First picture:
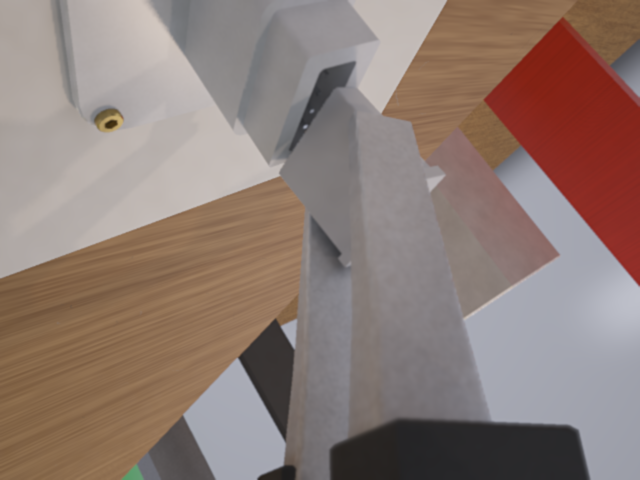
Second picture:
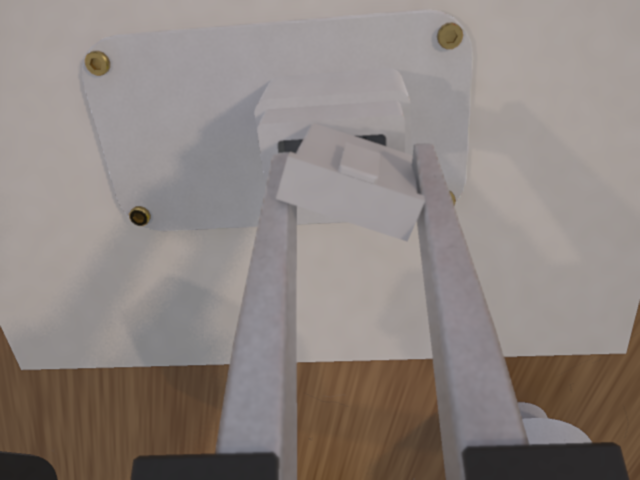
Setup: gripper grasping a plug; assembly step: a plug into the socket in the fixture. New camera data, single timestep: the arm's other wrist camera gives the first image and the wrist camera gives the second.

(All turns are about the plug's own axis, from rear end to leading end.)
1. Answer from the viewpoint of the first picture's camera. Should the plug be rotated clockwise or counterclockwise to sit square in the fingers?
Counterclockwise
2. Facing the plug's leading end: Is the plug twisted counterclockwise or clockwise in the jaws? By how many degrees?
Counterclockwise, 21 degrees
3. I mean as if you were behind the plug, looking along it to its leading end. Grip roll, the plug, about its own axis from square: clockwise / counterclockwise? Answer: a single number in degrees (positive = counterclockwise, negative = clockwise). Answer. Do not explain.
-21
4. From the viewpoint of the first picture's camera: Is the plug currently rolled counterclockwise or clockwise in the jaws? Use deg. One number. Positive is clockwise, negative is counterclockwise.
21
